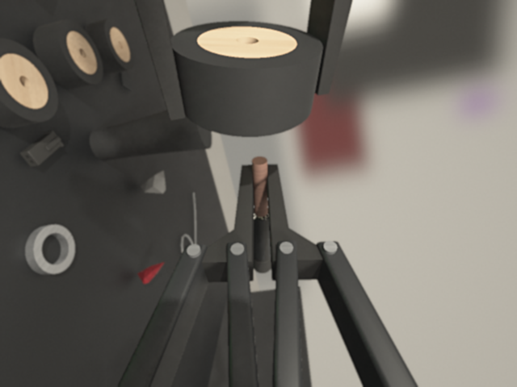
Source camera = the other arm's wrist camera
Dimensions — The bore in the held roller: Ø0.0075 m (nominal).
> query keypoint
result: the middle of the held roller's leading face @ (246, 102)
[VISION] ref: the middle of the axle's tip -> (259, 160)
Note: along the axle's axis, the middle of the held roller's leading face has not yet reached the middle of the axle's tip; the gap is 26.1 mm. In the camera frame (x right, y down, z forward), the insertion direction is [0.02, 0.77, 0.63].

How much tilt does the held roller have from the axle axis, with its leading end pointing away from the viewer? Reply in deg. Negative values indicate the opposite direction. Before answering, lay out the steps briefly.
If it were straight, the held roller would be seen about 68° from end-on
It's seen about 64° from end-on
Its back end leans 68 - 64 = 4° toward the viewer, so its leading end points away from the viewer
Answer: 4

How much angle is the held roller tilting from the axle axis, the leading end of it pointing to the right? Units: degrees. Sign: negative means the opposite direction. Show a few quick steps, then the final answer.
Leading end at (246, 102)
20 mm back along its center line: (247, 46)
If it were straight, that would be at (243, 45)
The difference has a component of 3.7 px to the right
At about 2.98 px/mm, that's 3.7 / 2.98 = 1.2 mm
Its back end leans asin(1.2 / 20) = 3° that way, so its leading end points to the left
Answer: -3

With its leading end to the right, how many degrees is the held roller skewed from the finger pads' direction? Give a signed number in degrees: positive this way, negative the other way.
-2

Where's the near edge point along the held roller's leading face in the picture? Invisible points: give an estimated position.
(246, 138)

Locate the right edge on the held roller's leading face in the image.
(310, 104)

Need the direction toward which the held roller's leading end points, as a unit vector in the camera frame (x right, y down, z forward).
[-0.04, 0.72, 0.69]

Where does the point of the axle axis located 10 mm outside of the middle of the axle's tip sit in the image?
(259, 140)

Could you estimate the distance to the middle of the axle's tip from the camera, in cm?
12.6 cm

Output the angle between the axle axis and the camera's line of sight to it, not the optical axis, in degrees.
57°

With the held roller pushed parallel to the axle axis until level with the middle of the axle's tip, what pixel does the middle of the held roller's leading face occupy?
(249, 160)

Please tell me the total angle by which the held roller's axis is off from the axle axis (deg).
6°
